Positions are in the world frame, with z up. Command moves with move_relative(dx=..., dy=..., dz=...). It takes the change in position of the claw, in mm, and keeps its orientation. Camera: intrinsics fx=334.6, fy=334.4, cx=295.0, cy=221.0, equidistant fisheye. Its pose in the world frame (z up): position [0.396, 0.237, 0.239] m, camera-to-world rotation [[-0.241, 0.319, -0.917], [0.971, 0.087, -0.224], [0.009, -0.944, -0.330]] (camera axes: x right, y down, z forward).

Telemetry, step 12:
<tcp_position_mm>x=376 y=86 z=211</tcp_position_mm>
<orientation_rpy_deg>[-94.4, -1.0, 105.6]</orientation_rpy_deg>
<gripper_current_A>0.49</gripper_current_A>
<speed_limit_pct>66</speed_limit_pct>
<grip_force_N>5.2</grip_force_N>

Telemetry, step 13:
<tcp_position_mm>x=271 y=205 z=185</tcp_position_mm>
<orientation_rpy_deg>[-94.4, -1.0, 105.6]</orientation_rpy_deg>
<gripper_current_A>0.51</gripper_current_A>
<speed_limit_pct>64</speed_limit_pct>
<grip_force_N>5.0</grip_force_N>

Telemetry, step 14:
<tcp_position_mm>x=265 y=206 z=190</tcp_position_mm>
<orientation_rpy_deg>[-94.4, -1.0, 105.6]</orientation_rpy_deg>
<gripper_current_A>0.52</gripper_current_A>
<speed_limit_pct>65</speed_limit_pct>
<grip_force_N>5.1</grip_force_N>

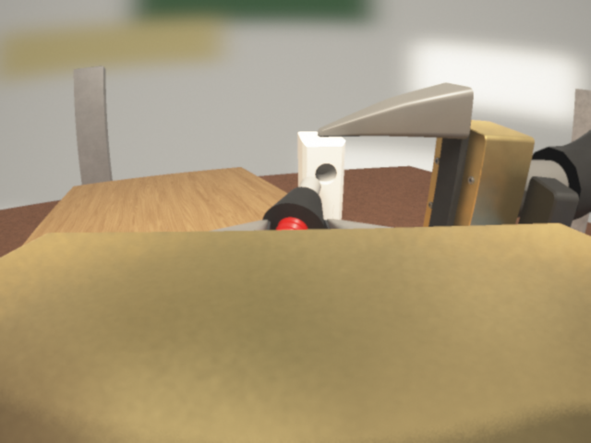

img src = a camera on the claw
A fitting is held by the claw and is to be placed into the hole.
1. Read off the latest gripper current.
0.52 A
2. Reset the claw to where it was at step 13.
move_relative(dx=6, dy=-1, dz=-5)
